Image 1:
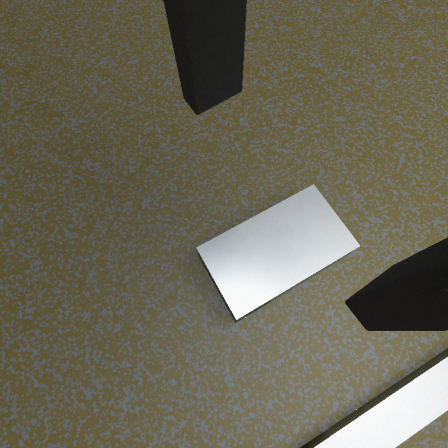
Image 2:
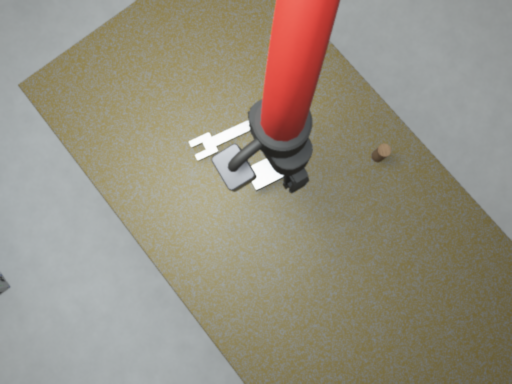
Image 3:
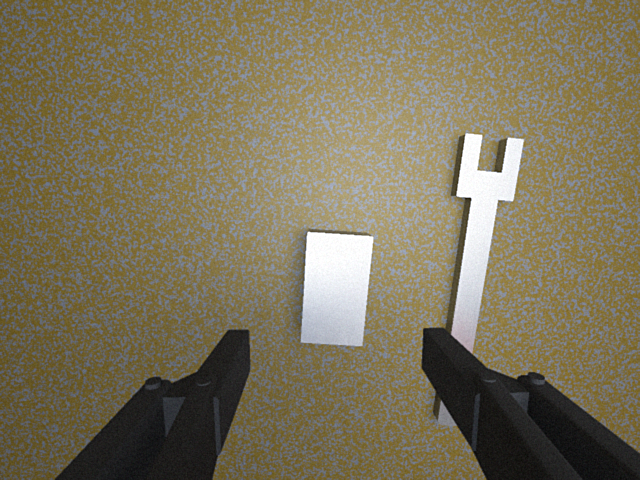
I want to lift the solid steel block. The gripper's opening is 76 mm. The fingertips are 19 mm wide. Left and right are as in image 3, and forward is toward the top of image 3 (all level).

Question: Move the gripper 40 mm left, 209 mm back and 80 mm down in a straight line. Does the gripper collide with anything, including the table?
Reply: Yes
